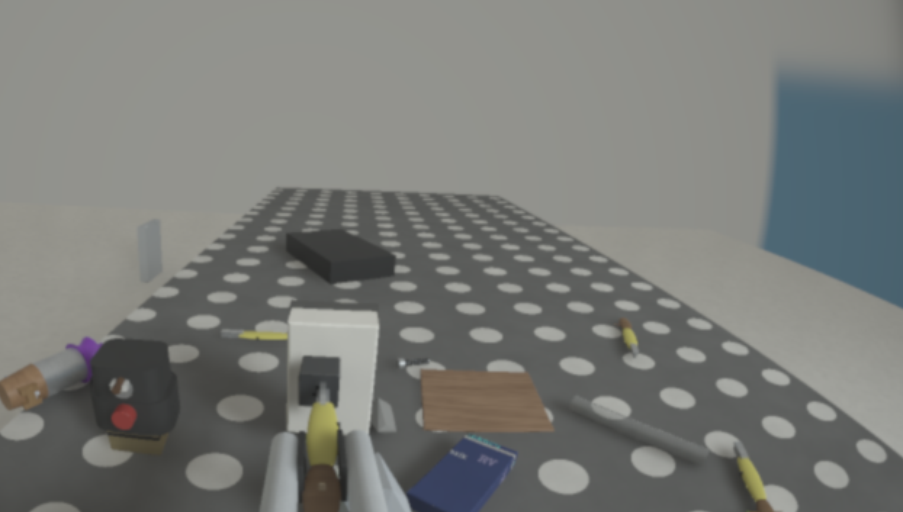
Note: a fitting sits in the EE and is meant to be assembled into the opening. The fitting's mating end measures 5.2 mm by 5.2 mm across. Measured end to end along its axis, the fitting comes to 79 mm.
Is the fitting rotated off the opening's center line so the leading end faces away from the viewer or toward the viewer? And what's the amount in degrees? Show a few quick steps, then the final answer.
If it were straight, the fitting would be seen about 32° from end-on
It's seen about 32° from end-on
Its rear end leans 32 - 32 = 0°
Final answer: 0 degrees

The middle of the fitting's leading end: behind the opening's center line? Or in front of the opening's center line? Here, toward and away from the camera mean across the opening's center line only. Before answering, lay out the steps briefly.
Leading end at (323, 387), opening at (318, 391)
Gap along the axis ≈ 0.3 mm
Pushed straight in, it lands at (323, 386)
Its miss has a component of 5.1 px toward the viewer
Scale that way ≈ 1.93 px/mm
Offset = 5.1 / 1.93 = 2.6 mm
Final answer: In front

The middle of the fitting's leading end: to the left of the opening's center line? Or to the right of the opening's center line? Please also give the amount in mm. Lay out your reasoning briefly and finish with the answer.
Leading end at (323, 387), opening at (318, 391)
Gap along the axis ≈ 0.3 mm
Pushed straight in, it lands at (323, 386)
Its miss has a component of 4.0 px to the right
Scale that way ≈ 2.34 px/mm
Offset = 4.0 / 2.34 = 1.7 mm
Final answer: 1.7 mm right
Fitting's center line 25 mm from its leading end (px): (322, 420)
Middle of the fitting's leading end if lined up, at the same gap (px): (318, 391)
